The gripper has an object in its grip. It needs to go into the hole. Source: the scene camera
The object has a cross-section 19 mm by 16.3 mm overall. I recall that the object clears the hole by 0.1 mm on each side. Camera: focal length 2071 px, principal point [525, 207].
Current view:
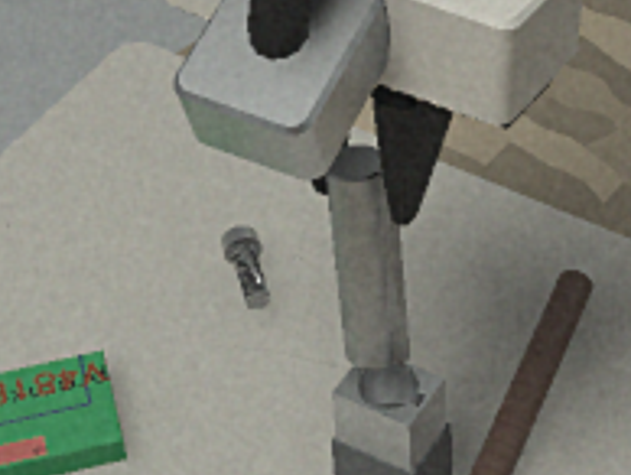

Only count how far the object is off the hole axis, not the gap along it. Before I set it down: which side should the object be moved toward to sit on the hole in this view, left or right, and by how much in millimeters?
Right, 3 millimeters

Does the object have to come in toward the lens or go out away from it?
in

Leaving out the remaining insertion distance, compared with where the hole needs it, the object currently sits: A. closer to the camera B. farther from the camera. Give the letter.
B

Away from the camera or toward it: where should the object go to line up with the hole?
Toward it

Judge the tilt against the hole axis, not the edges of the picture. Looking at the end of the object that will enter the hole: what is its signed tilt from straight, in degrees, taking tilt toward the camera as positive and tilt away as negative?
6.7°
